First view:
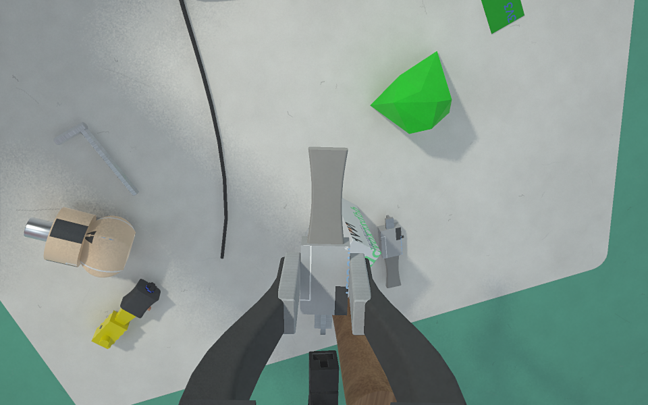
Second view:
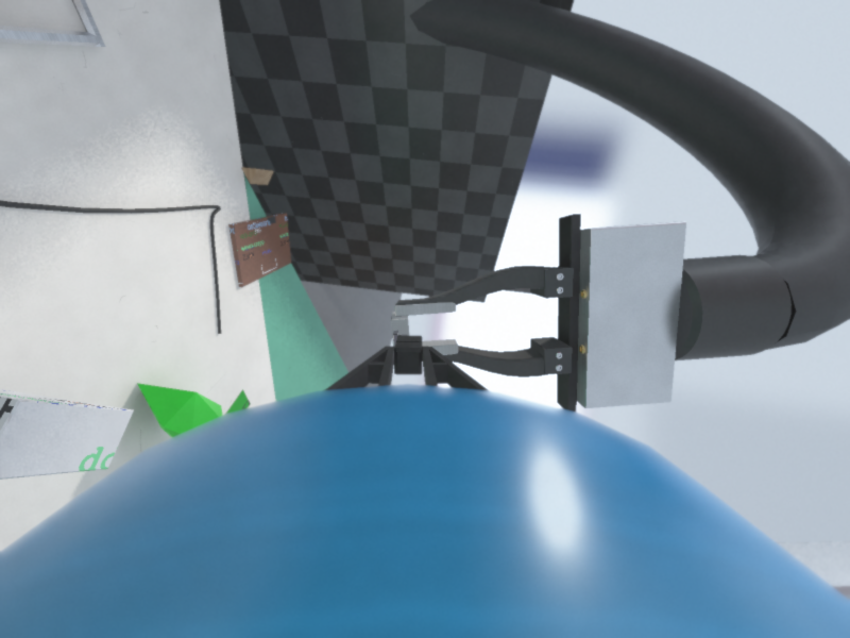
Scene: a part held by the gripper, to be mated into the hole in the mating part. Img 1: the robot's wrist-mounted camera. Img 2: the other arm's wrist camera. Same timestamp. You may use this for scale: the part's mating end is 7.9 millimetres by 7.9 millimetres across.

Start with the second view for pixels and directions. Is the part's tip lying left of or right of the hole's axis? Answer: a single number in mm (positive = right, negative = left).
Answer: -5
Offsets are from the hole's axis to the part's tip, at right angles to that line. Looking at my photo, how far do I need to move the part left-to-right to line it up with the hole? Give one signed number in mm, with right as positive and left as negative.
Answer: +5 mm
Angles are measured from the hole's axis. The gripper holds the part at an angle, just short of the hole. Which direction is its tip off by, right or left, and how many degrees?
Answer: Right, 2 degrees
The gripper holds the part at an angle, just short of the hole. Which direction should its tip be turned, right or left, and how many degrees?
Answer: Left, 2 degrees
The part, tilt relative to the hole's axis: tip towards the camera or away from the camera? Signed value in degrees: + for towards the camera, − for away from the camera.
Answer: +1
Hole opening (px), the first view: (323, 359)
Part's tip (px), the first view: (322, 330)
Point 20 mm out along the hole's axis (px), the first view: (324, 321)
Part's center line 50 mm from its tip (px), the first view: (325, 225)
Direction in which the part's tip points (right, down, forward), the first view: [-0.03, 0.96, 0.30]
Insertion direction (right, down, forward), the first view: [-0.01, 0.94, 0.34]
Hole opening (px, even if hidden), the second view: (409, 347)
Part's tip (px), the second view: (400, 341)
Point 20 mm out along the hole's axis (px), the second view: (410, 337)
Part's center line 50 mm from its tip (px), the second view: (401, 323)
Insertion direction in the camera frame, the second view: [0.02, 0.19, -0.98]
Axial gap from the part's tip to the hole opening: 12 mm
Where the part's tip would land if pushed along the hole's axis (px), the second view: (399, 347)
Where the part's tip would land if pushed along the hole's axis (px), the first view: (322, 352)
